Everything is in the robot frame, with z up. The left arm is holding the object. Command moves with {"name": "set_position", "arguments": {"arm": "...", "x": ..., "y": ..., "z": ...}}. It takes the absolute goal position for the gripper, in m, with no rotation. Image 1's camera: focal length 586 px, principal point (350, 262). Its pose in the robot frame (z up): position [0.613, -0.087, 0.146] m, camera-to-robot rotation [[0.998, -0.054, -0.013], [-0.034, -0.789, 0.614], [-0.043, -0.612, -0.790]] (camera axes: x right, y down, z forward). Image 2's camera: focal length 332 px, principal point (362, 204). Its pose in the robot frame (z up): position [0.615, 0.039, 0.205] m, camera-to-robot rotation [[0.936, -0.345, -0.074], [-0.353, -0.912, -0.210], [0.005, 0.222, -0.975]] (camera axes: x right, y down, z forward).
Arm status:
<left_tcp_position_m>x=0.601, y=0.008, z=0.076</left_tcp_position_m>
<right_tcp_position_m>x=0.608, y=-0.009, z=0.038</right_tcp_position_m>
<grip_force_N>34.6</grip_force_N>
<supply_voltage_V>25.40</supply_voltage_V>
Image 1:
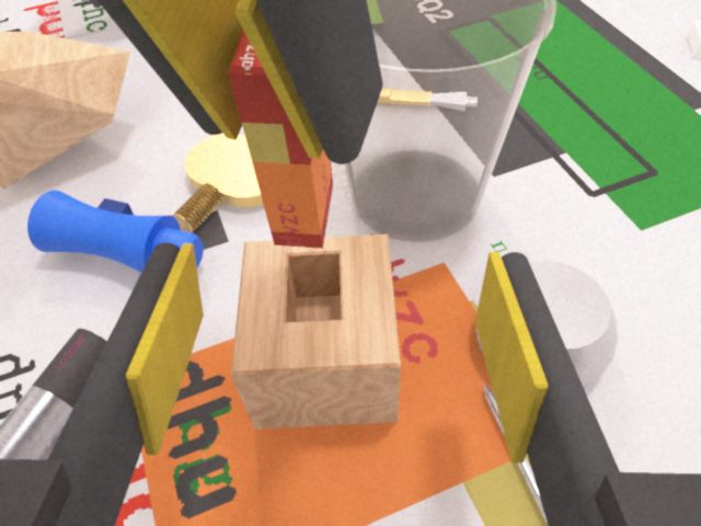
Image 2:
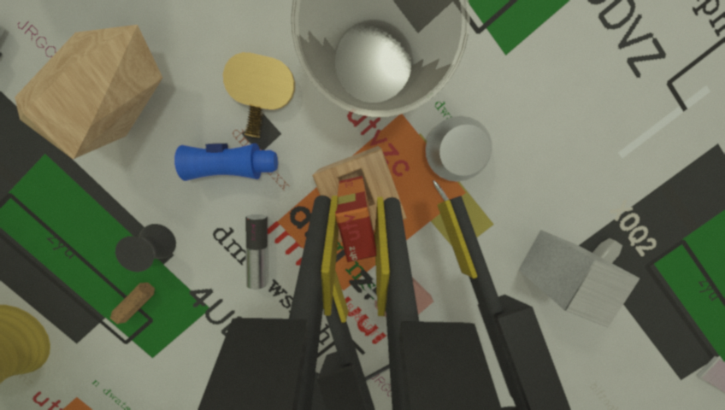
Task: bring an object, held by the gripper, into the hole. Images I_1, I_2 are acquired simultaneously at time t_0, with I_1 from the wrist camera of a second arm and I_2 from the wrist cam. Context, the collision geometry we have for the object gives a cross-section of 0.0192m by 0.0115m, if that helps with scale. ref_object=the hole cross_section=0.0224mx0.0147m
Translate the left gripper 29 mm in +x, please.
{"name": "set_position", "arguments": {"arm": "left", "x": 0.630, "y": 0.008, "z": 0.076}}
